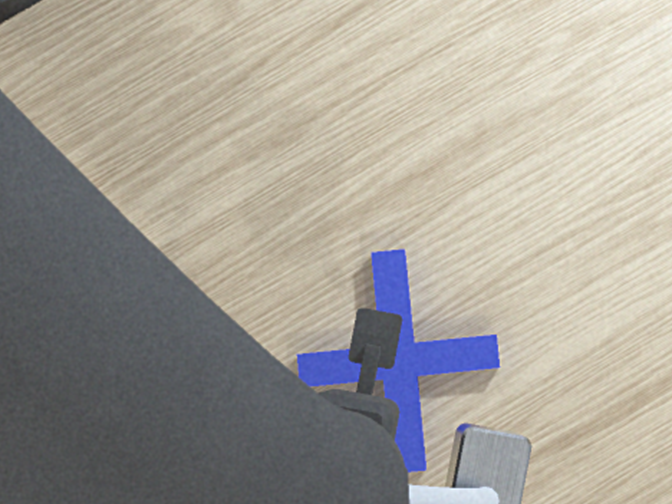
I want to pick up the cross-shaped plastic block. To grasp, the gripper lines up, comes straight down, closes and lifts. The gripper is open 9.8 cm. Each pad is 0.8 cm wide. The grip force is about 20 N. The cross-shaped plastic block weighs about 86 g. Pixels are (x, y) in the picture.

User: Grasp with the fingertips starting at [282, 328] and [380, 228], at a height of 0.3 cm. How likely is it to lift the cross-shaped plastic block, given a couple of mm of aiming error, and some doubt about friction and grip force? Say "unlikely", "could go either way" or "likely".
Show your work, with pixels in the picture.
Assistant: Way in: clear.
Between the pads: nothing. They close 0.5 cm to the side of it.
Answer: unlikely
